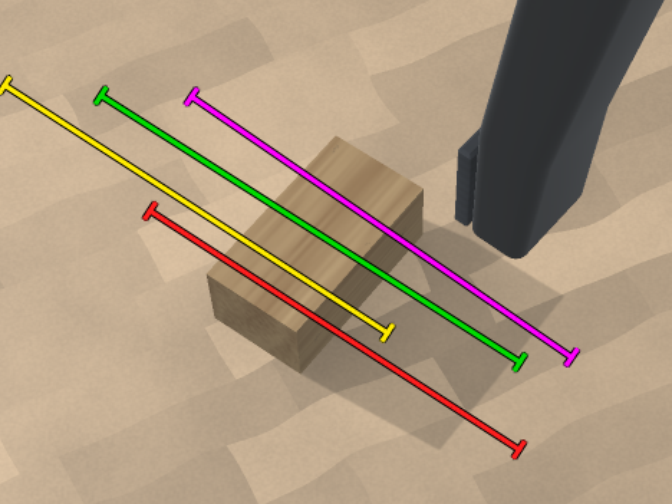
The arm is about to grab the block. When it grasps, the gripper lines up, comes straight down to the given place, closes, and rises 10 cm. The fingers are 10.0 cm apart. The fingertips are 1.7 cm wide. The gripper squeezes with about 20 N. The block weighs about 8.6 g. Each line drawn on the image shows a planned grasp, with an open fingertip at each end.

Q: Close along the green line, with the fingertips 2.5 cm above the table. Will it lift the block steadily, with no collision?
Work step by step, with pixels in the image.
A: Open fingertips: (100, 95) and (519, 362)
Way in: clear.
Between the pads: nothing. They close 0.9 cm short of it.
Answer: No.
